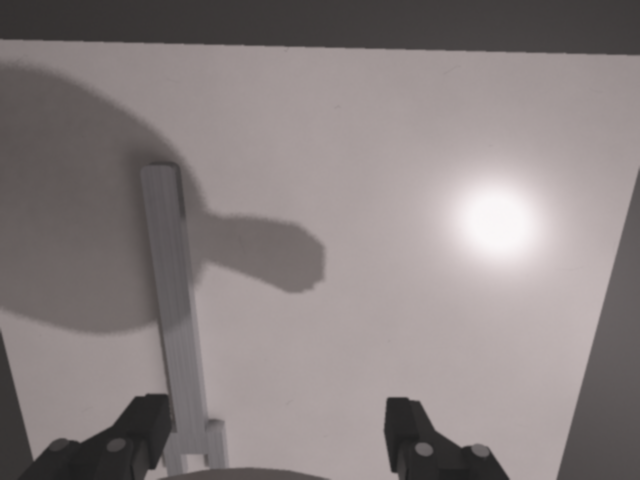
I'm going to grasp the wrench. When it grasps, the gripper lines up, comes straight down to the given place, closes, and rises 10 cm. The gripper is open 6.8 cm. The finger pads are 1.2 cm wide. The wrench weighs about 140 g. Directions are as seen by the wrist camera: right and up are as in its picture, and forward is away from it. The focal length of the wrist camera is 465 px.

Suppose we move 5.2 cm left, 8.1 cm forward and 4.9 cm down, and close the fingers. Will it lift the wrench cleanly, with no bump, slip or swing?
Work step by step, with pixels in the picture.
Open fingertips: [117, 450] and [255, 452]
Their height above the table: 0.5 cm
Way in: clear.
The fingers overlap it by 0.3 cm from their tips.
Width at the pads: 2.8 cm
Once gripped, the pads press on it head-on.
Weight: about 140 g
Center of mass: [184, 353], 5.5 cm horizontally from the middle of where it's gripped
The pads can hold that.
Answer: Yes.

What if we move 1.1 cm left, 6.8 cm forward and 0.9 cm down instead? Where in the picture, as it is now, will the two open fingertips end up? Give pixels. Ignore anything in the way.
[194, 376] and [341, 378]

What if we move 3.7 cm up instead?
[170, 294] and [384, 298]

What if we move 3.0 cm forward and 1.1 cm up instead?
[196, 353] and [373, 356]

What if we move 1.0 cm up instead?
[170, 379] and [384, 383]
